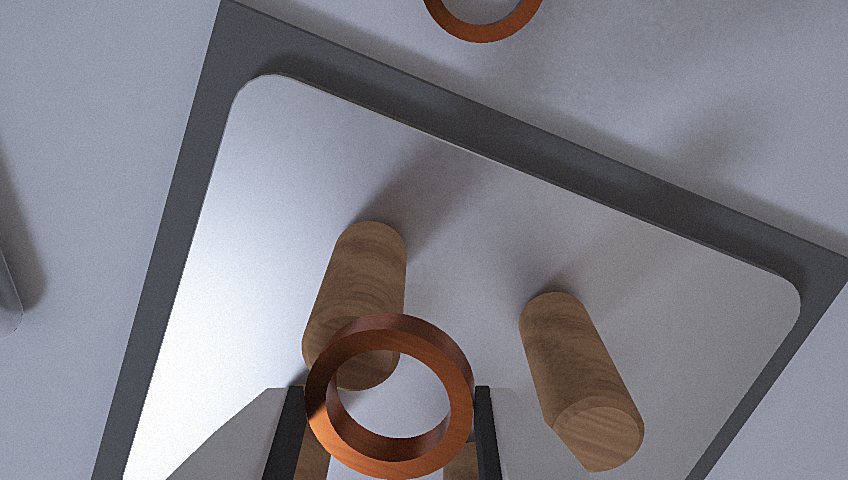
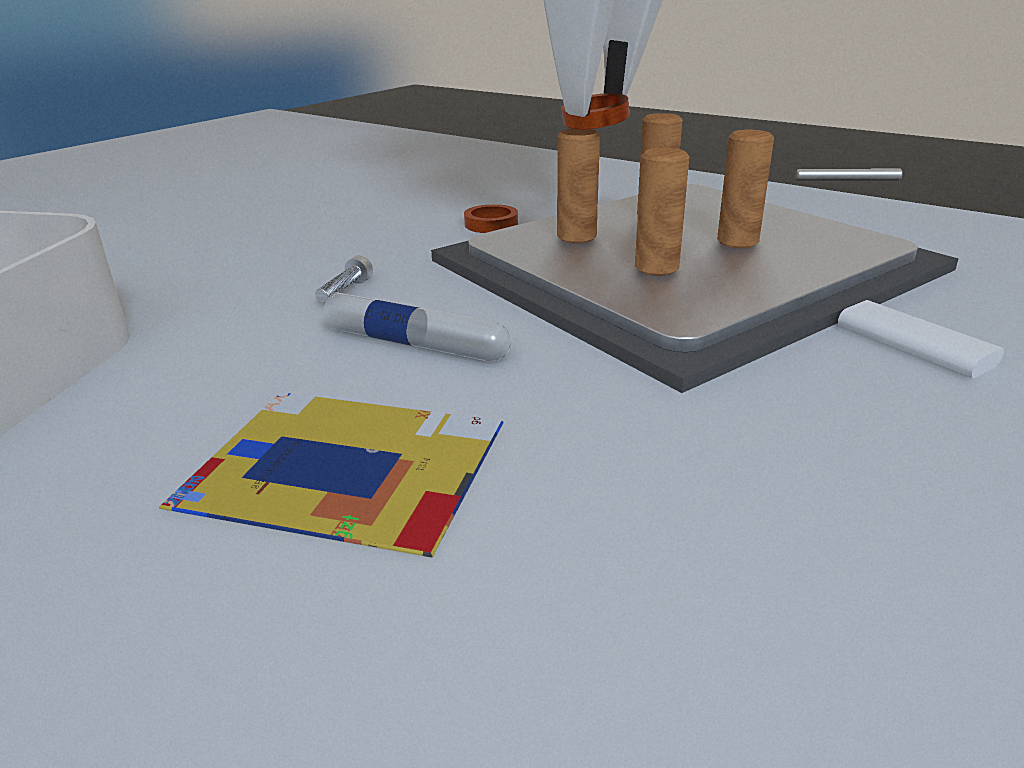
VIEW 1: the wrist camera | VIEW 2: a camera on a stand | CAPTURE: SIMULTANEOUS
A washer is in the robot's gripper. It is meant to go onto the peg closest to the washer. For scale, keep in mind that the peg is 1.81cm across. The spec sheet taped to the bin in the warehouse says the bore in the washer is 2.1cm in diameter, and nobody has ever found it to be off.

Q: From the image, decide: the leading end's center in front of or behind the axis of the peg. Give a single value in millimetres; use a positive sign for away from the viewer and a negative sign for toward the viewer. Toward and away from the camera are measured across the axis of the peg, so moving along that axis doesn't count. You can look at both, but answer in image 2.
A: 5.4

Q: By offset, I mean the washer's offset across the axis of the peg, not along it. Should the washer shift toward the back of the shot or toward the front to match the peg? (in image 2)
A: Toward the front

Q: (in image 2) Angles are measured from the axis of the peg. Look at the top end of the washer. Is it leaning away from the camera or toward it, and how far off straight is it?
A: Toward the camera, 5 degrees

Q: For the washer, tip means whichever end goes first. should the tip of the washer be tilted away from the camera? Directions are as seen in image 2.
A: no
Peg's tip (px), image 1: (350, 353)
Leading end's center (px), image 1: (394, 386)
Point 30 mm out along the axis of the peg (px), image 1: (325, 472)
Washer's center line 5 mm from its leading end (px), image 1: (389, 401)
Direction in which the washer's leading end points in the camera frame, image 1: [0.13, -0.29, 0.95]
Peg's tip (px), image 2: (578, 131)
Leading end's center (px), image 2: (596, 119)
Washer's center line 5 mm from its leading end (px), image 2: (595, 107)
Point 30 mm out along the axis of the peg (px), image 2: (580, 55)
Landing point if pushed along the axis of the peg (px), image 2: (596, 129)
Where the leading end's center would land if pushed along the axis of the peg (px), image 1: (395, 373)

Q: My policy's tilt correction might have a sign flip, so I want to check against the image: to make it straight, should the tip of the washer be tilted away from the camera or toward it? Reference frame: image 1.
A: The tip should be tilted toward the camera.

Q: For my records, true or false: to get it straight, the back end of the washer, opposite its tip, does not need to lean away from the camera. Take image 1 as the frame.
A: False
